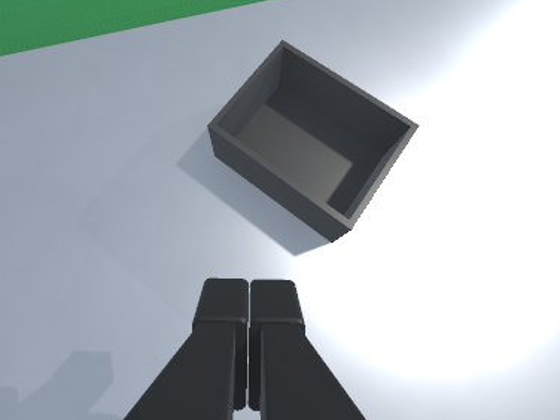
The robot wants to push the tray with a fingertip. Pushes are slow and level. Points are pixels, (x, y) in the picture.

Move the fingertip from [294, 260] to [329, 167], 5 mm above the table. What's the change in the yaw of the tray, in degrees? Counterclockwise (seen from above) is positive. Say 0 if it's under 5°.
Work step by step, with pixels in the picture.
In the picture, it goes mostly up.
The center of mass is at [306, 145]. Projected to the push's height, it's at [303, 154].
The push's line passes right of the center of mass.
Pushing up, right of the center of mass, turns it counterclockwise.
Answer: 36
